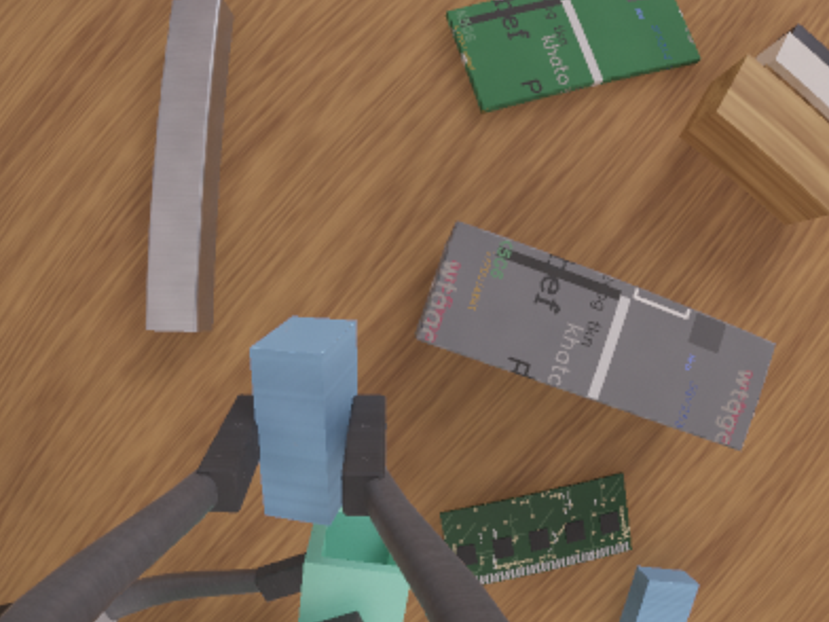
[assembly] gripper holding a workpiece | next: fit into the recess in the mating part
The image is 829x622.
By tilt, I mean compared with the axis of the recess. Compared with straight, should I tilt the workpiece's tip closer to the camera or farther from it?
Closer to the camera.
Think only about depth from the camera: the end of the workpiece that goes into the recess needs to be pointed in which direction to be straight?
Toward the camera
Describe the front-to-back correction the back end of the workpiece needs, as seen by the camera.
Leaning away from the camera
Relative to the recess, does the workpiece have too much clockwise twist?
Yes.
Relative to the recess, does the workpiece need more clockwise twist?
No.
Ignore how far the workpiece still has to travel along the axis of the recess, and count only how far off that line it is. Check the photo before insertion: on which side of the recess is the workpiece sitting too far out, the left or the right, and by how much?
The left, 12.0 mm
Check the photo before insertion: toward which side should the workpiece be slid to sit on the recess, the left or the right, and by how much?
The right, 12.0 mm
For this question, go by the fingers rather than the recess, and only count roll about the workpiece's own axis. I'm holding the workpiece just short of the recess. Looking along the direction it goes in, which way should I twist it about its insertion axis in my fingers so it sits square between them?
Counterclockwise
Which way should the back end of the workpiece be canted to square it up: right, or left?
It should be canted right.
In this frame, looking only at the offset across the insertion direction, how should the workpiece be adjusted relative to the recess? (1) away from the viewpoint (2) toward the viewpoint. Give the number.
1
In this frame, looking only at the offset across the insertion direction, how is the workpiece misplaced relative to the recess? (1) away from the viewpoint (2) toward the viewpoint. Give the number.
2
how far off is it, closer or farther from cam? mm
closer, 7.8 mm
